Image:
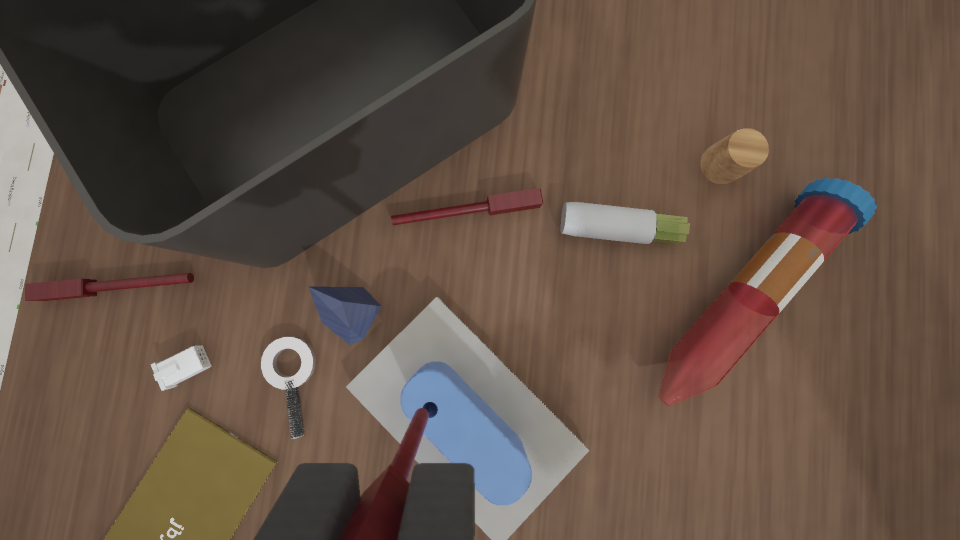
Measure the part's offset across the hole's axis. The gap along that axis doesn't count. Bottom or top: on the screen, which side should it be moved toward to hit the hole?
bottom
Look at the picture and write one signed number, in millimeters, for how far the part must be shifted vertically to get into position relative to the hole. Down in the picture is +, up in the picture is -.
+5 mm
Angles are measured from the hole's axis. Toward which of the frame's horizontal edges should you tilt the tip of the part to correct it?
Toward the bottom edge
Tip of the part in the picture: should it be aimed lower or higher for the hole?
lower
